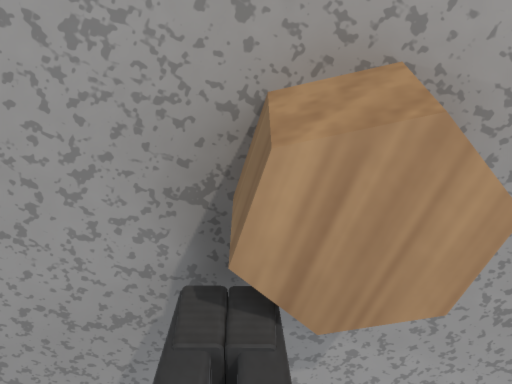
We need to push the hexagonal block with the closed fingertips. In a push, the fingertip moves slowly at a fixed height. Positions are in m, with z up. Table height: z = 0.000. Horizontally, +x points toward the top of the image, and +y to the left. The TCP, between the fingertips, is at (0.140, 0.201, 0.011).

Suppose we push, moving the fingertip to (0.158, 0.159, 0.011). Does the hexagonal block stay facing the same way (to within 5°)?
No.
